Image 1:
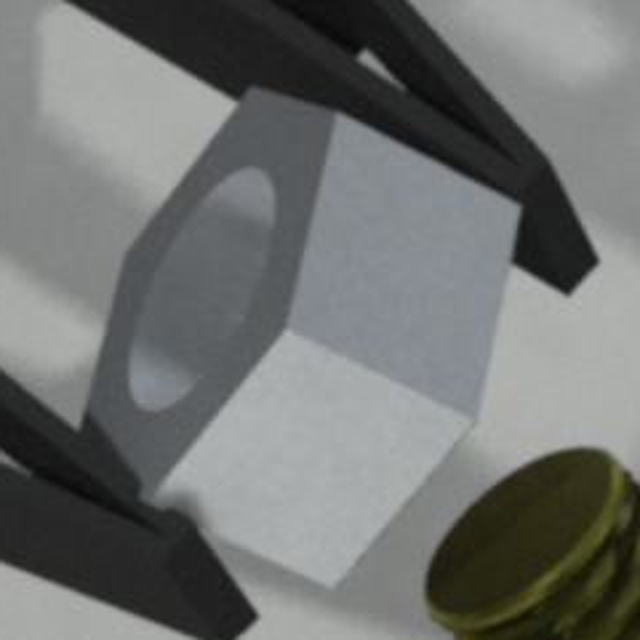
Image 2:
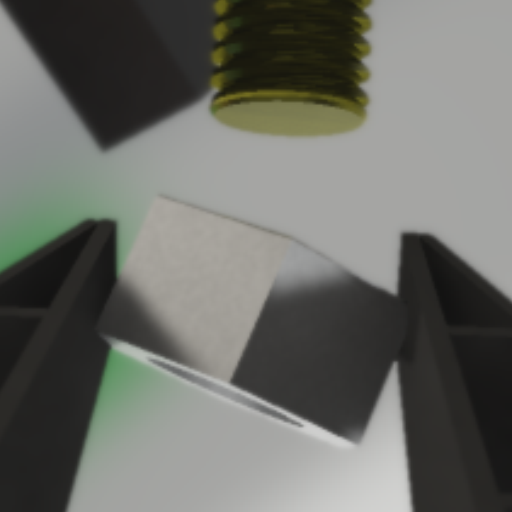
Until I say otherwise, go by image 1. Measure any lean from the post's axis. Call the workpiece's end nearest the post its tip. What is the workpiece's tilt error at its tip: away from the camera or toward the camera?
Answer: The tip is off by 2.9° away from the camera.
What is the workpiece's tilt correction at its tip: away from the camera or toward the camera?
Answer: The tip needs 2.9° toward the camera.
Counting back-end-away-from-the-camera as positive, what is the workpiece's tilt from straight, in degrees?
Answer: -2.9 degrees
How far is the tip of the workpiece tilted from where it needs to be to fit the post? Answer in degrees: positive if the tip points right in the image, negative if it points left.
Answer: +20.8°
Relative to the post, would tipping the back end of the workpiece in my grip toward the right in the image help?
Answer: Yes
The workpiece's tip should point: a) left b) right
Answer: a
